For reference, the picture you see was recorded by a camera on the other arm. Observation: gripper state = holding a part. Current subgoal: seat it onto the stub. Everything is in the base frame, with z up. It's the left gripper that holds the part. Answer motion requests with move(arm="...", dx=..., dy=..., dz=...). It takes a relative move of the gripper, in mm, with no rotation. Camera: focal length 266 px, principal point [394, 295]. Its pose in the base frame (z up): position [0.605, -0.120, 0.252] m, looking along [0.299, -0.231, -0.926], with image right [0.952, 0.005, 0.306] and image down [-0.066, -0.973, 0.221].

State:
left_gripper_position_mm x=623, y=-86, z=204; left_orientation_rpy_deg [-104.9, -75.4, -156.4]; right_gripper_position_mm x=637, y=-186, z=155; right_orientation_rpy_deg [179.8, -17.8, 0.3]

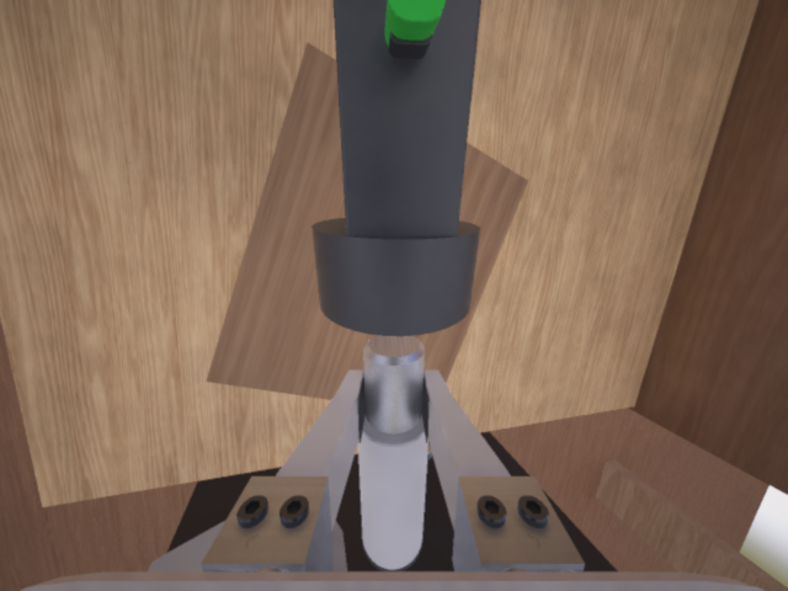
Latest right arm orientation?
[179.8, -17.8, 0.3]
